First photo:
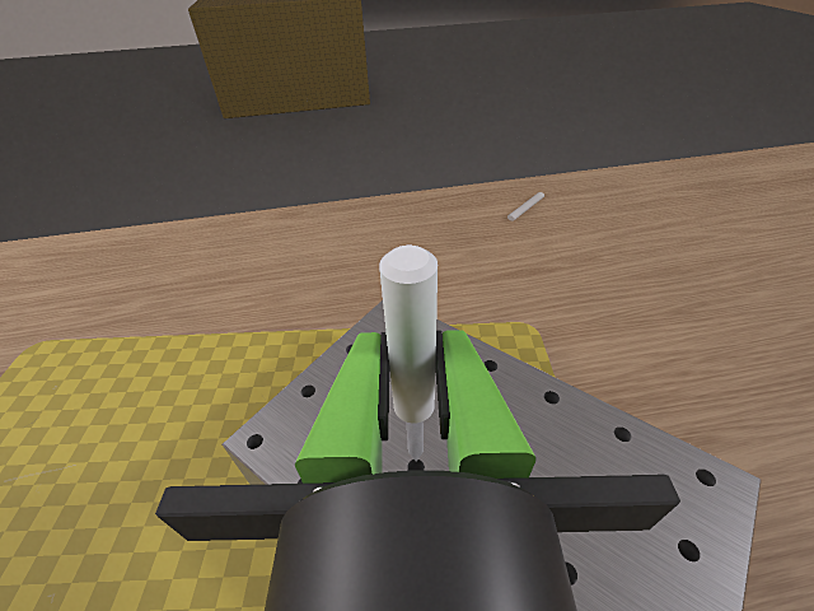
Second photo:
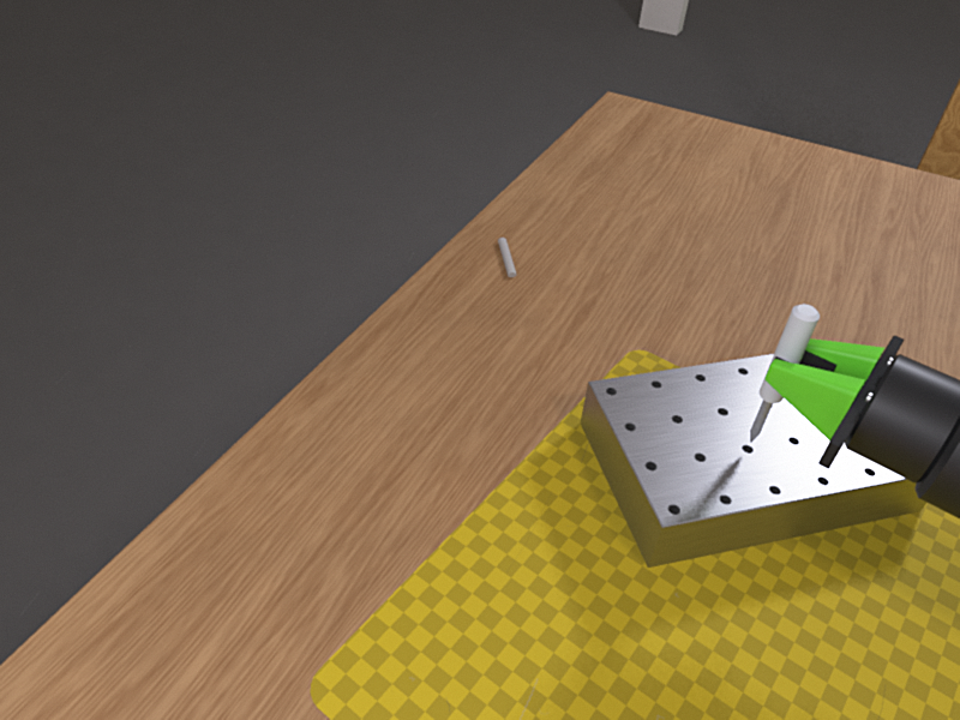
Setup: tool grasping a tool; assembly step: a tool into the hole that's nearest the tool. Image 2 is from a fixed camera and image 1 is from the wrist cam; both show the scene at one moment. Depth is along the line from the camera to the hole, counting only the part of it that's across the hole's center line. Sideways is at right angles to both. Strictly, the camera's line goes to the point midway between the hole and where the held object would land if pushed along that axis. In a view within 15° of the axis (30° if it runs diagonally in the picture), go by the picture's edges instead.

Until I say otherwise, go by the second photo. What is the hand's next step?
It's lined up and straight, so push it straight in.
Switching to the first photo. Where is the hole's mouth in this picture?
(415, 467)
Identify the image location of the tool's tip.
(416, 460)
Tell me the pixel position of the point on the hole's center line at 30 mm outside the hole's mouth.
(414, 430)
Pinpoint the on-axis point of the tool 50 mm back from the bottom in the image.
(413, 387)
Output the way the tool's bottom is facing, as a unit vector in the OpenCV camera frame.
[0.03, 0.72, 0.70]
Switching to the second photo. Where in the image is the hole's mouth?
(747, 449)
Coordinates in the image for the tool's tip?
(750, 442)
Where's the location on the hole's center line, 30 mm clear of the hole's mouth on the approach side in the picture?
(762, 415)
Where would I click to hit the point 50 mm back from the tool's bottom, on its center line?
(776, 382)
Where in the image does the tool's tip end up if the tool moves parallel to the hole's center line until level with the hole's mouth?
(747, 448)
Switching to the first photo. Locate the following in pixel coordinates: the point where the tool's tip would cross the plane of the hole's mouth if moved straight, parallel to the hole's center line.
(416, 467)
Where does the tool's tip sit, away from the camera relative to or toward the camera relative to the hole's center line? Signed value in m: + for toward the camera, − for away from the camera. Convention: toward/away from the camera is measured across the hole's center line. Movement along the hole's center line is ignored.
0.0000
